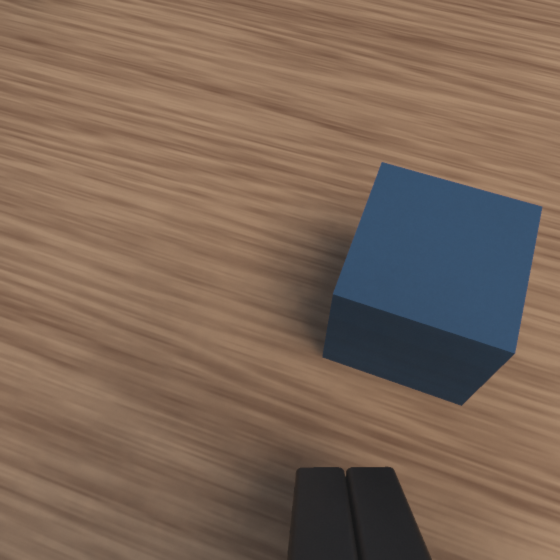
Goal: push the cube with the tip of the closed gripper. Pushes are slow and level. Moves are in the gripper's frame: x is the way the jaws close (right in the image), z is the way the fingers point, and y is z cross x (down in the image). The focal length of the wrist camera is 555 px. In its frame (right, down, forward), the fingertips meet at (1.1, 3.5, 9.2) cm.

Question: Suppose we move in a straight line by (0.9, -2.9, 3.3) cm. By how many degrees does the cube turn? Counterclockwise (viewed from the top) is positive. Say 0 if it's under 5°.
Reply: -26
